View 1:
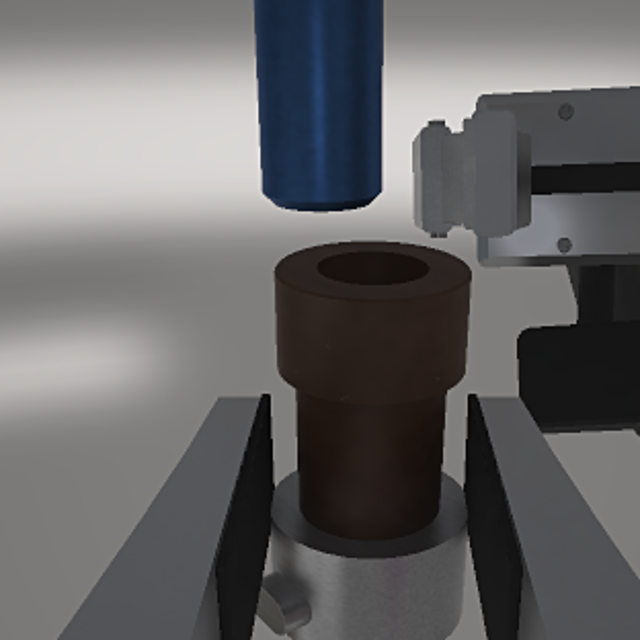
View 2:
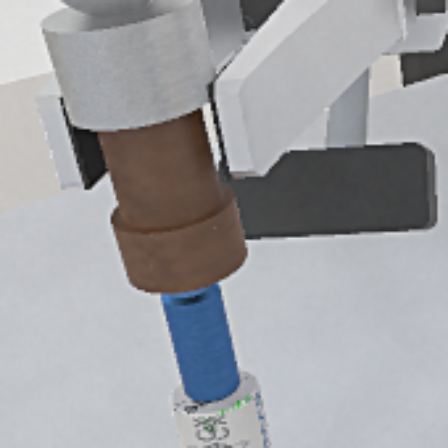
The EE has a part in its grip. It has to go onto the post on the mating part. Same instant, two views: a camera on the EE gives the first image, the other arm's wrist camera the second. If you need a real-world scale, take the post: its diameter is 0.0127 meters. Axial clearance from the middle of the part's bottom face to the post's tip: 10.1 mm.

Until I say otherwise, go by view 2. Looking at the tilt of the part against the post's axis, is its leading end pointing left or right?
right
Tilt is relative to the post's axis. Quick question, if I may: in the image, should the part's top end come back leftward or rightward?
It should come back 2° rightward.
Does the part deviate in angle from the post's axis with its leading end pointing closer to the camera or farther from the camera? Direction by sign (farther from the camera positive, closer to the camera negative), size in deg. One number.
+2
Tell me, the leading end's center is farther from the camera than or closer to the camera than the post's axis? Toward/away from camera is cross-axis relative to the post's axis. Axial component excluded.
closer
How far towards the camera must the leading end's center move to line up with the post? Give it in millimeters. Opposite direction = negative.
-12.1
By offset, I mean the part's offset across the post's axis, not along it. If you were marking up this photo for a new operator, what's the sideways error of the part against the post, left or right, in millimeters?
Right, 0.8 mm
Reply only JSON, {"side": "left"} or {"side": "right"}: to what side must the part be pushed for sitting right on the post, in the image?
{"side": "left"}
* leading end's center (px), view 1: (373, 267)
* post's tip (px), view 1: (322, 201)
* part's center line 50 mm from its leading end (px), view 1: (368, 601)
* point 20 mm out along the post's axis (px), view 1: (326, 376)
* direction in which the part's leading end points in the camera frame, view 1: [0.01, -0.90, -0.44]
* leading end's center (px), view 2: (188, 264)
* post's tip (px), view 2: (189, 286)
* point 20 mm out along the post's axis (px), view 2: (168, 198)
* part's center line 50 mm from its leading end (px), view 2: (119, 6)
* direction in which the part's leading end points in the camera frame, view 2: [0.14, 0.83, 0.54]
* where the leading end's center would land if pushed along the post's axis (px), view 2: (198, 309)
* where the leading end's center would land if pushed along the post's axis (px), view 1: (373, 183)
